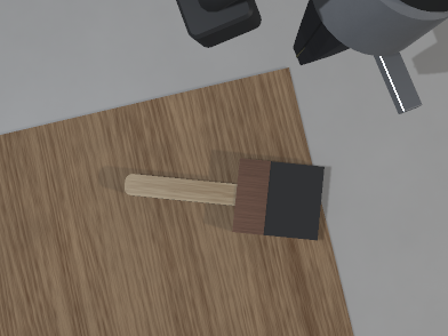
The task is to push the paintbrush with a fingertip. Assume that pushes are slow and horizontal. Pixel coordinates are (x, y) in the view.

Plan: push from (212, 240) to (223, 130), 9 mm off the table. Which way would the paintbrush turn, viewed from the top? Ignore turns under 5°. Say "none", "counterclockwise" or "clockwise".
clockwise

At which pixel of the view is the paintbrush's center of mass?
(246, 196)

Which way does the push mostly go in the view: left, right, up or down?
up
